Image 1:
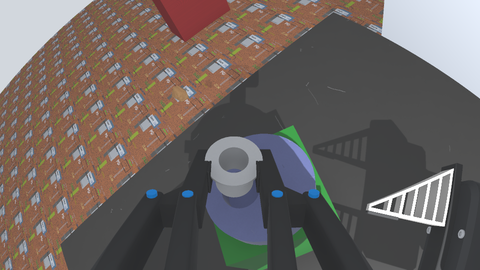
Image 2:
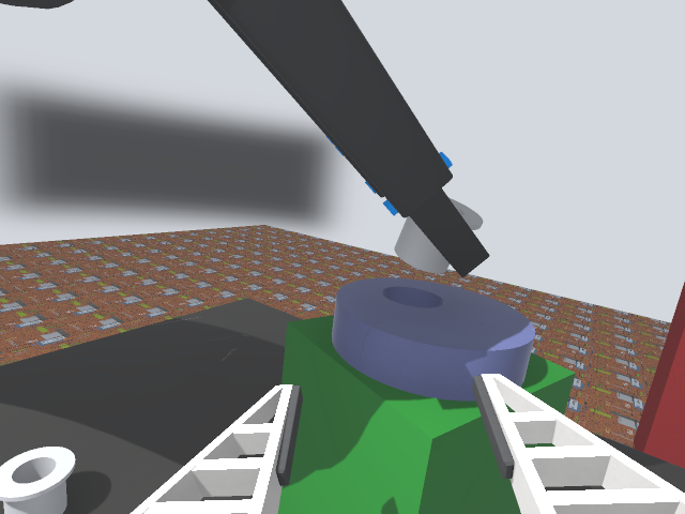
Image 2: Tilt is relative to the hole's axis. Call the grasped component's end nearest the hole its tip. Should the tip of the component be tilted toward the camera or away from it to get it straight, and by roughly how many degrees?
Toward the camera, 12°

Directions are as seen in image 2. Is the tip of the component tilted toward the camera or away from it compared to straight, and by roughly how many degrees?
Away from the camera, 12°

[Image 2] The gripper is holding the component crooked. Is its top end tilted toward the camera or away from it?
toward

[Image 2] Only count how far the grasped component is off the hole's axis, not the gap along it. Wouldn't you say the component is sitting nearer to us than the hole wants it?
Yes

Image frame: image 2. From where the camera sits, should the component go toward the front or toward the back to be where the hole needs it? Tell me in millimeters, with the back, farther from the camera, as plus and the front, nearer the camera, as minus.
+1.1 mm

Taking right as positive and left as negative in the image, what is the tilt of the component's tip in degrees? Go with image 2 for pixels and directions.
-14°

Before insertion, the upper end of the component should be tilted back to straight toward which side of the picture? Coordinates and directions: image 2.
Left

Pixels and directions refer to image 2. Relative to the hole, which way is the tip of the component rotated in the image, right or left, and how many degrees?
Left, 14 degrees

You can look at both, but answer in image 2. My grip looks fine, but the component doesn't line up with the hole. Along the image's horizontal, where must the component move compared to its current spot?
To the left of it.

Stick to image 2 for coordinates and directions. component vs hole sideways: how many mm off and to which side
0.7 mm, right

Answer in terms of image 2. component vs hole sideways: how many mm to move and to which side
0.7 mm, left
